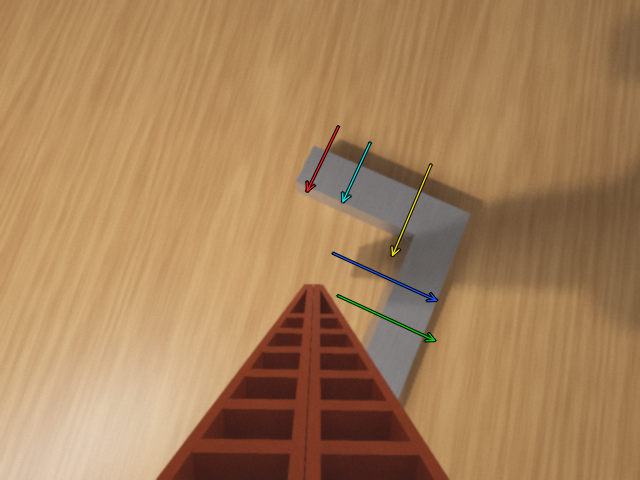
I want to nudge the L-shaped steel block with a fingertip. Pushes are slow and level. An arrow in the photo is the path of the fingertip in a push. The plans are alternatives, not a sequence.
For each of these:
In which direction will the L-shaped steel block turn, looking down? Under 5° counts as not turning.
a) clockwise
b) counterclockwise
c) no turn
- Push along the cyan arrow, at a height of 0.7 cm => b
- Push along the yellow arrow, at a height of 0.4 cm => c
